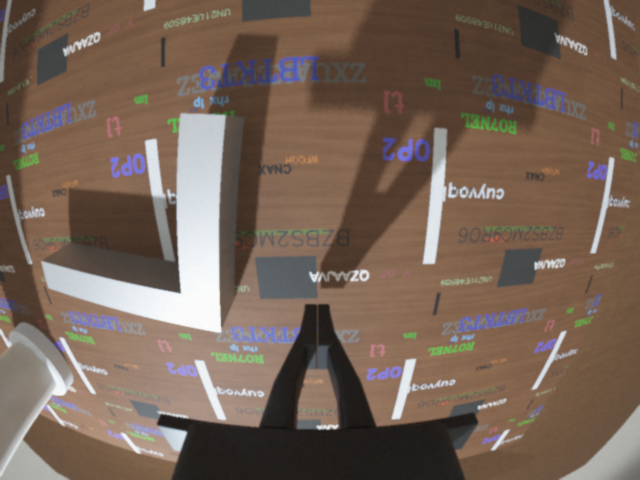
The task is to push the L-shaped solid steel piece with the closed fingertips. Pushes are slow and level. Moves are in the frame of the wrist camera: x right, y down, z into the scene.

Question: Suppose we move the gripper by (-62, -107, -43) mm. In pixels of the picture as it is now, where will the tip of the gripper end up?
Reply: (183, 102)

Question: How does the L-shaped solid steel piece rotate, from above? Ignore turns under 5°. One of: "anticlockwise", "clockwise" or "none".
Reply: anticlockwise
